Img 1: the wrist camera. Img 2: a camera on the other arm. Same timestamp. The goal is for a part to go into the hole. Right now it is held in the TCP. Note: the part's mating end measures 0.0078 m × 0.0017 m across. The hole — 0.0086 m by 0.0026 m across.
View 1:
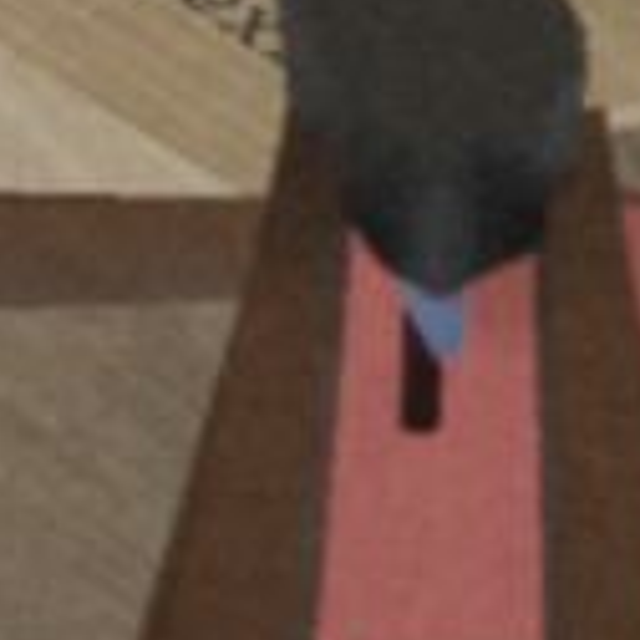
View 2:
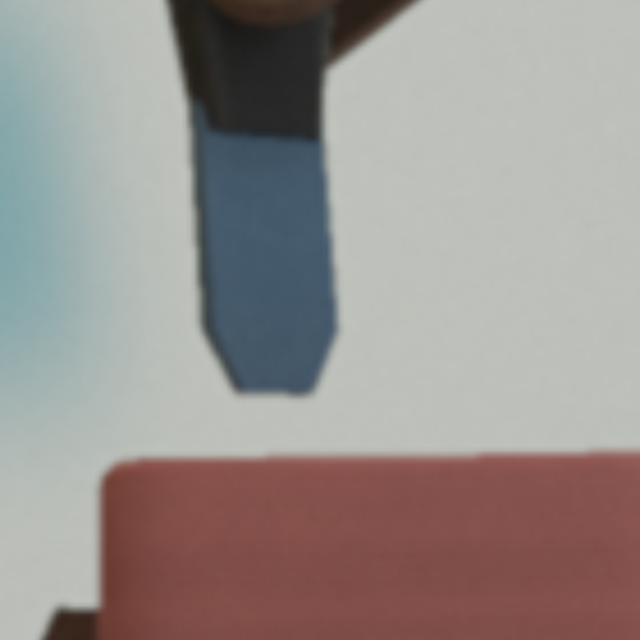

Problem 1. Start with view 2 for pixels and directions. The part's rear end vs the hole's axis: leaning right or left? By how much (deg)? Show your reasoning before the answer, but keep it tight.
Tip at (275, 394)
10 mm back along its center line: (262, 207)
If it were straight, that would be at (274, 207)
The difference has a component of 11.4 px left
At about 18.97 px/mm, that's 11.4 / 18.97 = 0.6 mm
Its rear end leans asin(0.6 / 10) = 3° that way, so its tip points right
=> 3° left
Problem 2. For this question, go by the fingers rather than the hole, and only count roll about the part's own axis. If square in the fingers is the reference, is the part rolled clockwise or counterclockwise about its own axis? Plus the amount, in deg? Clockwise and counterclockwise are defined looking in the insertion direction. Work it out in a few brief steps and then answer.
Across its tip, its midline runs from (237, 394) to (311, 395)
Square in the fingers, that would run from (232, 397) to (317, 392)
So it's rolled about 29° counterclockwise
=> 29° counterclockwise
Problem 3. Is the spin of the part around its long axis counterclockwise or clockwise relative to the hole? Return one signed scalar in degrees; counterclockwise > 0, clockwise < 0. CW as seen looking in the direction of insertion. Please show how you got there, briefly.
Across its tip, its midline runs from (237, 394) to (311, 395)
Matched to the hole, that would run from (232, 397) to (317, 392)
So it's rolled about 29° counterclockwise
=> 29
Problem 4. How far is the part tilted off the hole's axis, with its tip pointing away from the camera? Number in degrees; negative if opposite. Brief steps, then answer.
Tip at (275, 394)
10 mm back along its center line: (262, 207)
If it were straight, that would be at (274, 207)
The difference has a component of 0.1 px closer to the camera
At about 4.38 px/mm, that's 0.1 / 4.38 = 0.0 mm
Its rear end leans asin(0.0 / 10) = 0° that way
=> 0
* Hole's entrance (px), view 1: (421, 365)
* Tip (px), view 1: (424, 320)
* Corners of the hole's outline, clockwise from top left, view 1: (402, 297), (444, 298), (440, 434), (397, 433)
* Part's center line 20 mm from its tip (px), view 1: (425, 201)
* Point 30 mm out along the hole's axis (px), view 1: (422, 222)
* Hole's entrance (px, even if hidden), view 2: (311, 468)
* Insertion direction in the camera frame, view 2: [0.01, 0.95, -0.30]
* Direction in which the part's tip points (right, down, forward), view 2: [0.07, 0.95, -0.30]
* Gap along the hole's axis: 3.9 mm
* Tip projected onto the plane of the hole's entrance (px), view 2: (275, 469)
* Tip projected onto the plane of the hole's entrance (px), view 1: (424, 336)
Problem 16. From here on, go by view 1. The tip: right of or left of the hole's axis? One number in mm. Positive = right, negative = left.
0.2
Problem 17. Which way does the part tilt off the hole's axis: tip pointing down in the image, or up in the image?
Down
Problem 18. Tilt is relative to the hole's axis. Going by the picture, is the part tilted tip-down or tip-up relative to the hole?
tip-down
